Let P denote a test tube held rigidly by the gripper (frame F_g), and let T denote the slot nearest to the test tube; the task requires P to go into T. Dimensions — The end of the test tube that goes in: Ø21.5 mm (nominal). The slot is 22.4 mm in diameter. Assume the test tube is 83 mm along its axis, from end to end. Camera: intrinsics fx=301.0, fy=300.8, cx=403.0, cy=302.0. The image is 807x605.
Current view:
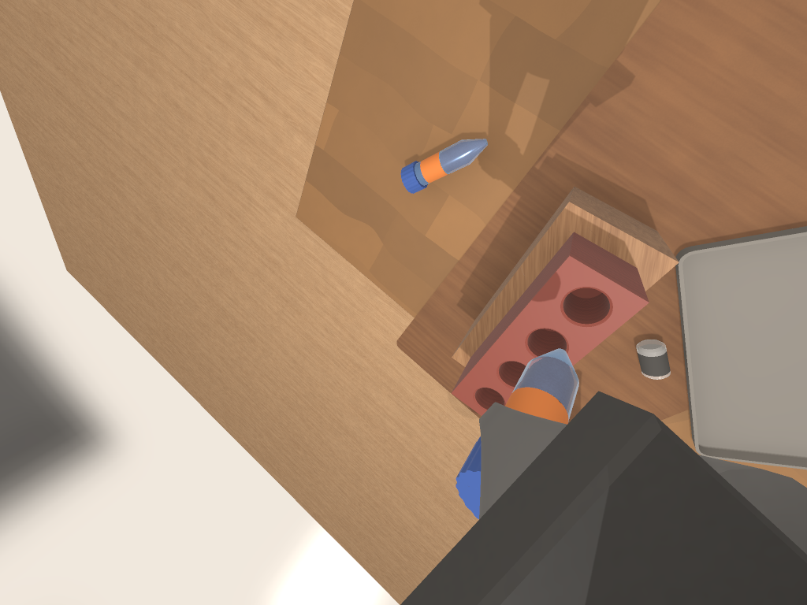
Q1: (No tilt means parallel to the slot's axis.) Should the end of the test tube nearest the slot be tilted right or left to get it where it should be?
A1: left
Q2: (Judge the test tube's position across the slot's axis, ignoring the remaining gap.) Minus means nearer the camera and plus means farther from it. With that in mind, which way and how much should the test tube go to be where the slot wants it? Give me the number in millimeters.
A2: -6.8 mm
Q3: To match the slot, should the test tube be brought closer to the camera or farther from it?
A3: Closer
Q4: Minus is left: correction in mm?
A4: 9.3 mm
